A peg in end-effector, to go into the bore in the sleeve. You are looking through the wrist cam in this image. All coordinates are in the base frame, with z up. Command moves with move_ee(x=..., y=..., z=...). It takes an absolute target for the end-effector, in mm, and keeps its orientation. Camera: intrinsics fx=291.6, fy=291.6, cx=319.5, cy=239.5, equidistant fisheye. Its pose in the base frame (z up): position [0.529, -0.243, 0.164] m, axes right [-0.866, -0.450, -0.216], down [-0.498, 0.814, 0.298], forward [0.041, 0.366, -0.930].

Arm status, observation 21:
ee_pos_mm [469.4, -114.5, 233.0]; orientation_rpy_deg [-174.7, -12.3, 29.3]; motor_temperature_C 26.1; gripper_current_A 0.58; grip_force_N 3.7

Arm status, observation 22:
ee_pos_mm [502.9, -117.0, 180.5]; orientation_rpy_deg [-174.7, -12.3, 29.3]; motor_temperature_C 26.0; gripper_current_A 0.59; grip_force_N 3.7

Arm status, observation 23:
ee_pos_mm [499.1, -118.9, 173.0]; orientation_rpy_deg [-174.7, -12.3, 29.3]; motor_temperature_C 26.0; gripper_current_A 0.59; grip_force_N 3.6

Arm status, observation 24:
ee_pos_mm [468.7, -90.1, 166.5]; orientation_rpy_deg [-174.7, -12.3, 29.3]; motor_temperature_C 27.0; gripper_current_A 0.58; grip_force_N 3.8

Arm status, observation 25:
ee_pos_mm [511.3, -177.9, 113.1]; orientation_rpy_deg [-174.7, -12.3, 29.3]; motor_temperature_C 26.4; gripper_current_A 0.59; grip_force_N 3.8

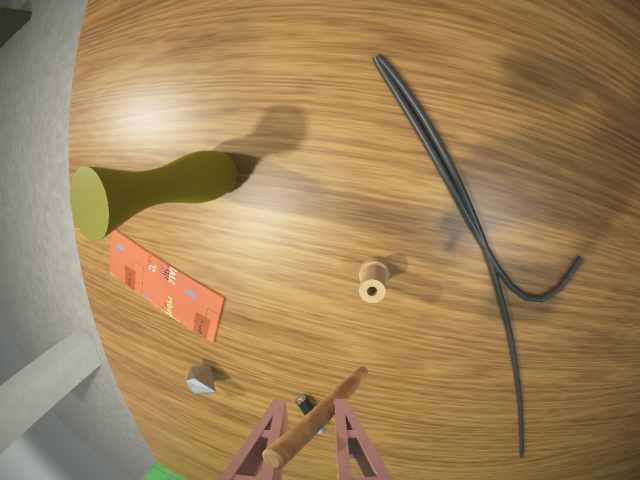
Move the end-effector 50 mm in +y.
move_ee(x=511.3, y=-127.9, z=113.1)
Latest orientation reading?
[-174.7, -12.3, 29.3]
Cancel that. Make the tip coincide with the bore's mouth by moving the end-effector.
move_ee(x=512.6, y=-179.8, z=54.1)
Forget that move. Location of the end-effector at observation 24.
[468.7, -90.1, 166.5]
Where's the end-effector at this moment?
[511.3, -177.9, 113.1]
